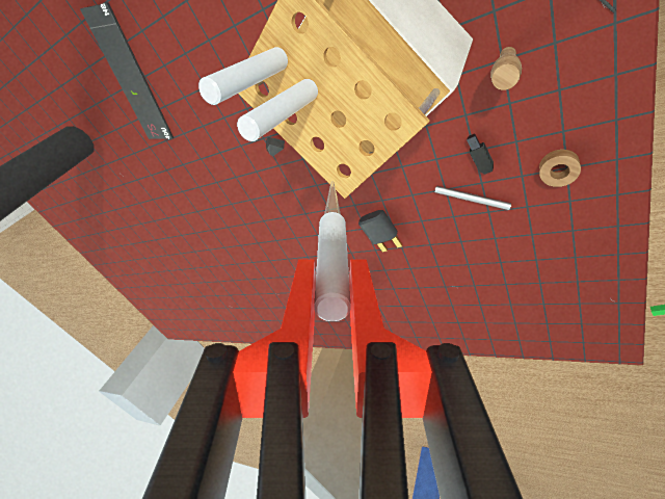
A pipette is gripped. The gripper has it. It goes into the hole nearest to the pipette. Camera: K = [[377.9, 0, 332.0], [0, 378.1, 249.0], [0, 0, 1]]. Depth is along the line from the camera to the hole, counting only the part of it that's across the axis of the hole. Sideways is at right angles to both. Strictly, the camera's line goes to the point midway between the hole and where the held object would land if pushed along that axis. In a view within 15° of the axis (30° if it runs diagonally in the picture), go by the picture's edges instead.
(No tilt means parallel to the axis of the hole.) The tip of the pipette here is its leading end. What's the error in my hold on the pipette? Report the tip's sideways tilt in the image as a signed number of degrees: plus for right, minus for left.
-14°
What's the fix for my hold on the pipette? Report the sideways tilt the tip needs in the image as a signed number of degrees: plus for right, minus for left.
14°
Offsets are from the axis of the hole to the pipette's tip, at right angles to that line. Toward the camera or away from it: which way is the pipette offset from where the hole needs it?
Toward
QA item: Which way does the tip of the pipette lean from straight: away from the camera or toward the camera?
The tip leans 23° away from the camera.
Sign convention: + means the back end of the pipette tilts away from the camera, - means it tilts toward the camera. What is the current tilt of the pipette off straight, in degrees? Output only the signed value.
-23
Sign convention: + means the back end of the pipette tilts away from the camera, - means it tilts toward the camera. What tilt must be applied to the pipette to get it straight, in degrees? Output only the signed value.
+23
